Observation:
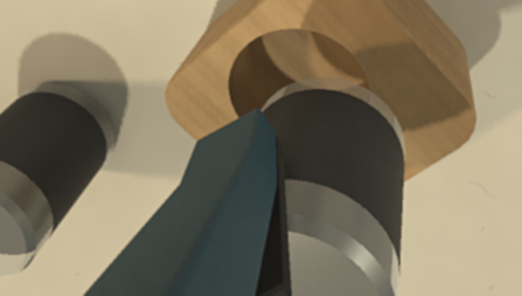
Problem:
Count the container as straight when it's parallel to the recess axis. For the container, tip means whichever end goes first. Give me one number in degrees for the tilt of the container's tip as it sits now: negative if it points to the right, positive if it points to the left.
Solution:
-2°
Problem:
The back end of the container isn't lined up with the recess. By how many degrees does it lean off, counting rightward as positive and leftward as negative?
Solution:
-2°
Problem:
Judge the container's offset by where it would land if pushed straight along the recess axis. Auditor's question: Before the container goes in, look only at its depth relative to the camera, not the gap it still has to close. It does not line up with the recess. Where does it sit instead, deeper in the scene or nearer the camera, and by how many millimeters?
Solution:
Deeper in the scene, 1.6 mm
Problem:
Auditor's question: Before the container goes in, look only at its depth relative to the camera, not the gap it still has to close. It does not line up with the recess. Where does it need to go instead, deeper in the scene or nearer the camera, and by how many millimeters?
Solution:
Nearer the camera, 1.6 mm
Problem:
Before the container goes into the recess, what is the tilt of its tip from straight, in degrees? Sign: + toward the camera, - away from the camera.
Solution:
-4°
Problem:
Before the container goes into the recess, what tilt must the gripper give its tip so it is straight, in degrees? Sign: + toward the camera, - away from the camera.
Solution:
+4°
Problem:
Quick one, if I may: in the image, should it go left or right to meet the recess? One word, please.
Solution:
left
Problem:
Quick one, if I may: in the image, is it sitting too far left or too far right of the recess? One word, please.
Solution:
right
